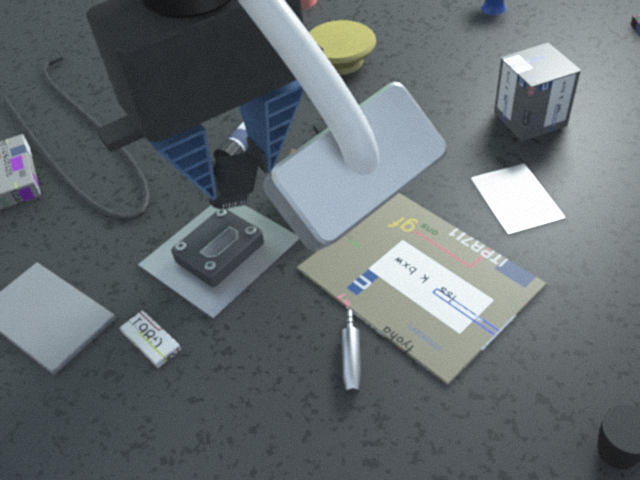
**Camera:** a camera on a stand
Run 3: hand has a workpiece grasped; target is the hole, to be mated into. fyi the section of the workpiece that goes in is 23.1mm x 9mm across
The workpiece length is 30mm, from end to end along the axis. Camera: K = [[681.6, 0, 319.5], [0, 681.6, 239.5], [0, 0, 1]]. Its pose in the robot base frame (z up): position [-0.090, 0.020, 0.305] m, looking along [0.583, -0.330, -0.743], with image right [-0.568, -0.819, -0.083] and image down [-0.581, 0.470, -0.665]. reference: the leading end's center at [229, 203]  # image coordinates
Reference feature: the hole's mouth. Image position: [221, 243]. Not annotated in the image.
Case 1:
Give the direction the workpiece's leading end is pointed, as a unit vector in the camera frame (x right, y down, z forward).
[-0.22, 0.78, 0.58]
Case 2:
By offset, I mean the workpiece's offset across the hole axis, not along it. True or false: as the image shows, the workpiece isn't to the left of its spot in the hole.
True
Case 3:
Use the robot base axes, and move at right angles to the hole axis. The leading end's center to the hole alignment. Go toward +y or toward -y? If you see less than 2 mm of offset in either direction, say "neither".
+y
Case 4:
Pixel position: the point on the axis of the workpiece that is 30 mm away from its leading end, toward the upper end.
[237, 160]
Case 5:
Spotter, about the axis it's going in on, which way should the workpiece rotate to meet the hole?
Counterclockwise
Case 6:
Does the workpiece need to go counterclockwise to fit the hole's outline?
Yes
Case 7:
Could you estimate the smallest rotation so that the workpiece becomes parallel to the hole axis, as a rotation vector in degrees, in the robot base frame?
[-21, 0, 0]
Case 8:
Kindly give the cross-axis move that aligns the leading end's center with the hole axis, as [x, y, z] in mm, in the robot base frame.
[-13.0, 15.7, 0.0]
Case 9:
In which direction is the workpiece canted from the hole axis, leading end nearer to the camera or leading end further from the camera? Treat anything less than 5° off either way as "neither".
nearer
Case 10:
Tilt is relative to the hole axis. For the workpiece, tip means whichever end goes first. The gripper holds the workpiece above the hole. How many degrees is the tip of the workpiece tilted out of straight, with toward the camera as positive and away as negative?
+6°
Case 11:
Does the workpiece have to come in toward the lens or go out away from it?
in
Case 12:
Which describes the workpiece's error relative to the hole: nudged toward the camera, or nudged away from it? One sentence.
It's nudged away from the camera.
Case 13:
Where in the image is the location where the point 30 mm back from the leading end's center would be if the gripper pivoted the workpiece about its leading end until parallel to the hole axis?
[219, 165]
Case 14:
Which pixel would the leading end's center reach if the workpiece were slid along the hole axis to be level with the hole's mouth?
[233, 218]
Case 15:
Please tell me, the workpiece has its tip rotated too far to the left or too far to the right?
Too far to the left.
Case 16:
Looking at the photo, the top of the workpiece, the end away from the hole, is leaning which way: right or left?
right
